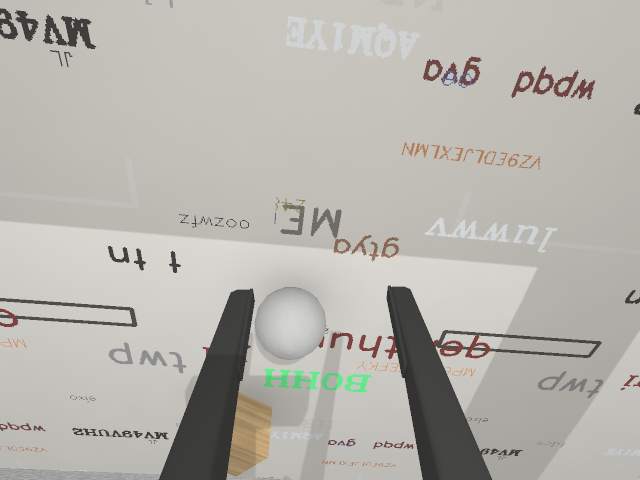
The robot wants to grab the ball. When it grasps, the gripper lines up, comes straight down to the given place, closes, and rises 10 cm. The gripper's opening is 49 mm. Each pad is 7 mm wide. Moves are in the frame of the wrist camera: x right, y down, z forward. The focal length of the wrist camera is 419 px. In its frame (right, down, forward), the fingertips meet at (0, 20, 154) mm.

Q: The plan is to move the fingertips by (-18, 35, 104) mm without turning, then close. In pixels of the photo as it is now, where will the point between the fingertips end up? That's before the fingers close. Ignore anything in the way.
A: (290, 328)

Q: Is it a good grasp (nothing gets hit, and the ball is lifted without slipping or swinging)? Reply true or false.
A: true
